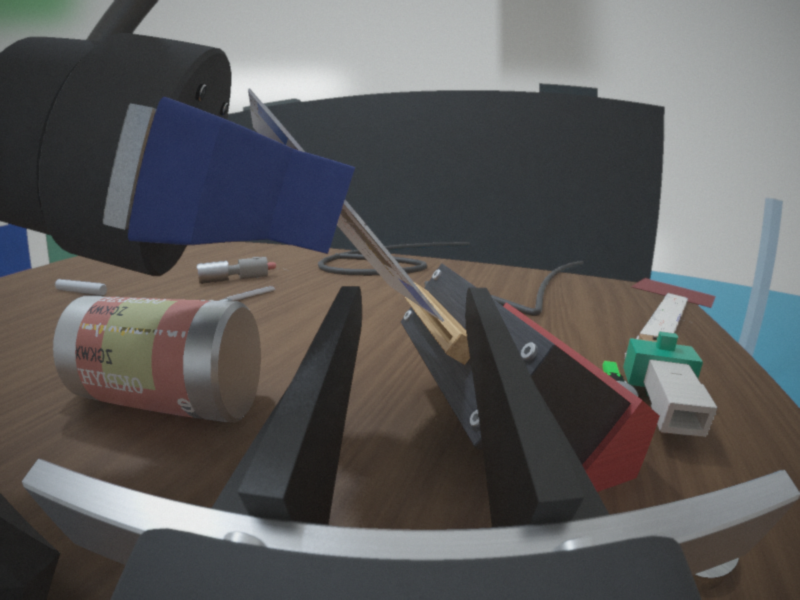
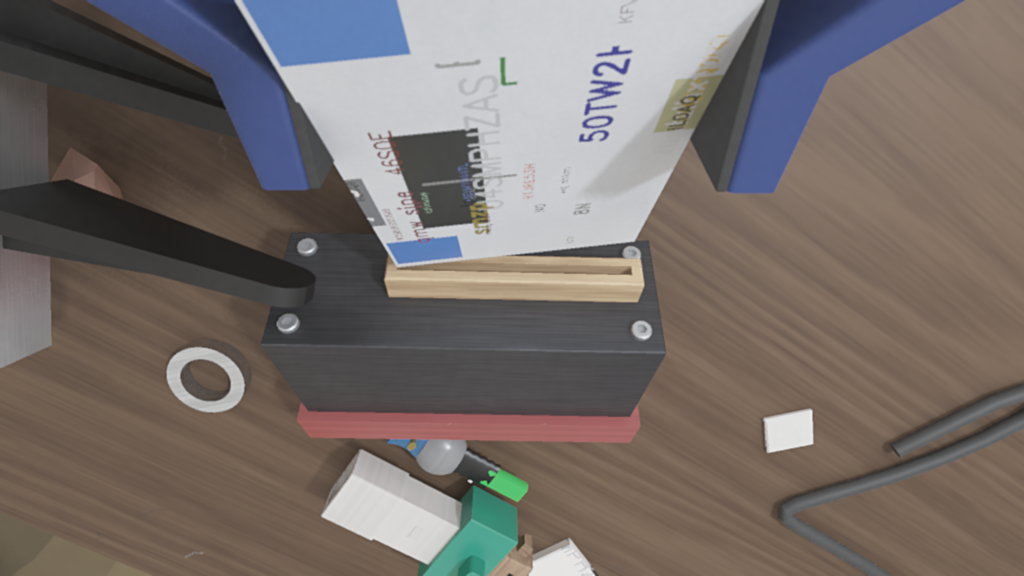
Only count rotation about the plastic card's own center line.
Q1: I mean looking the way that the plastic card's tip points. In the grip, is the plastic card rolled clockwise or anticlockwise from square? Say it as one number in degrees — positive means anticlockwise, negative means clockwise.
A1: +7

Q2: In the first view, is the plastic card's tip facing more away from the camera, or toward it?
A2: Away

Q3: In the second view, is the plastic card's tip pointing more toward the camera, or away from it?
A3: Away
